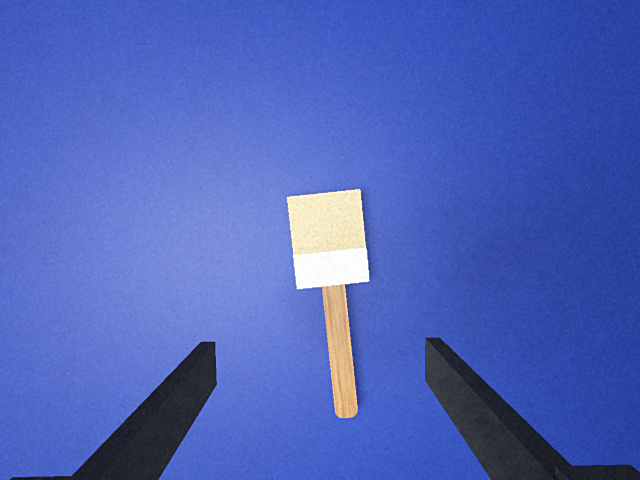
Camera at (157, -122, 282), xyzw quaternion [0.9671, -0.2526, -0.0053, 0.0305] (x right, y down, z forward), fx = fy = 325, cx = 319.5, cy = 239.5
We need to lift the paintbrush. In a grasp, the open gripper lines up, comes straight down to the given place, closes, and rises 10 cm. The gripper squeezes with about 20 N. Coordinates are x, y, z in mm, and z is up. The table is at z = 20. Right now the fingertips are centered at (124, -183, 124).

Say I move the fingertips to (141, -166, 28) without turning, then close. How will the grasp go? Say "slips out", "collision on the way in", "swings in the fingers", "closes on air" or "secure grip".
secure grip

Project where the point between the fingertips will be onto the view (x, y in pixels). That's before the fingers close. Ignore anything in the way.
(328, 278)

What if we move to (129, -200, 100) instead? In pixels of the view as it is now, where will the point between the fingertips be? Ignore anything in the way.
(342, 362)

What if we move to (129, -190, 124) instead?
(336, 365)

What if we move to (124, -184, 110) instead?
(321, 351)

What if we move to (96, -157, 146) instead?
(233, 362)

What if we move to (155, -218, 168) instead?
(444, 451)

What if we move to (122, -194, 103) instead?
(327, 361)

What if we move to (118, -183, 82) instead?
(312, 335)

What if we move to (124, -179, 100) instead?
(316, 335)
